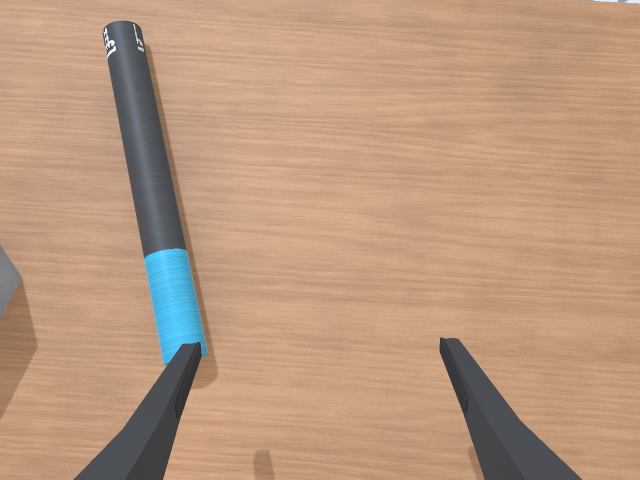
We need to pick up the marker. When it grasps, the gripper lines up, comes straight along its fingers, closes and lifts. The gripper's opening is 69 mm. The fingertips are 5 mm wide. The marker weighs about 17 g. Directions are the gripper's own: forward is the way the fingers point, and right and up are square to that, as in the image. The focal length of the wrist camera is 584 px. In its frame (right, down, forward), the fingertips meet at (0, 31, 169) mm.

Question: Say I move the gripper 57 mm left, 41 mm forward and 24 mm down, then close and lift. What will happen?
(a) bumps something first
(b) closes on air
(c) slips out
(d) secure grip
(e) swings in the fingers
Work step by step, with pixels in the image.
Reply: Open fingertips: (71, 351) and (258, 347)
Their height above the table: 5 mm
Way in: clear.
The fingers overlap it by 11 mm from their tips.
Width at the pads: 17 mm
Once gripped, the pads press on it about 5° from head-on.
Weight: about 17 g
Center of mass: (152, 184)
The pads can hold that.
Answer: d

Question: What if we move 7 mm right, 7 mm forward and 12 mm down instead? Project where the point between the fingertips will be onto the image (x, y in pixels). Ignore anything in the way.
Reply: (345, 368)

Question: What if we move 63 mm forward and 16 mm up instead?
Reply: (318, 224)
